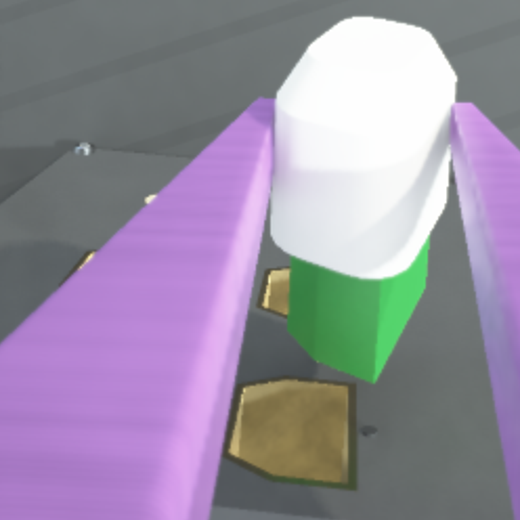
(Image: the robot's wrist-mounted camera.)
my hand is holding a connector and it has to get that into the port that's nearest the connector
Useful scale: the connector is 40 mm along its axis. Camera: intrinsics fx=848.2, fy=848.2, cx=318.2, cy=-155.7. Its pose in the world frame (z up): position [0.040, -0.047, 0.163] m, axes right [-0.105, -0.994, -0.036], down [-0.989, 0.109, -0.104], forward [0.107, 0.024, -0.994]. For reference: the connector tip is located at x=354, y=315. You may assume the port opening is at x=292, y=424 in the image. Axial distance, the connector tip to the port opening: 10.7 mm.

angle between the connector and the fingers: 90°
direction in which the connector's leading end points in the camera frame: [-0.05, 0.99, 0.15]
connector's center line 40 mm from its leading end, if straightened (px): x=376, y=28
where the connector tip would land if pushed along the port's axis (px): x=348, y=396
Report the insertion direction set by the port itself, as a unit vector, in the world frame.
[-0.98, 0.19, 0.00]
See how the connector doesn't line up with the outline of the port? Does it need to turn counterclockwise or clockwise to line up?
counterclockwise
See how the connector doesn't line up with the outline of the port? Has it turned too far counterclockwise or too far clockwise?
clockwise
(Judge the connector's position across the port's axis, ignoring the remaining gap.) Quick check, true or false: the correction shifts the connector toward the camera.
True
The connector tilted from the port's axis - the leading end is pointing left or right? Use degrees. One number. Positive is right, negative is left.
1
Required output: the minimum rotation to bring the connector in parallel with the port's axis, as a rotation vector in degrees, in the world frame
[3, 14, -1]
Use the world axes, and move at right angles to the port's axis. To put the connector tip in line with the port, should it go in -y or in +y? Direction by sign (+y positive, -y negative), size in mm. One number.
7
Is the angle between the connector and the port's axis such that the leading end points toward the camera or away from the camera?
away
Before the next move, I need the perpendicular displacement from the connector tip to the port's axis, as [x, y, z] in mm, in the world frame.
[1.4, 7.2, 8.3]
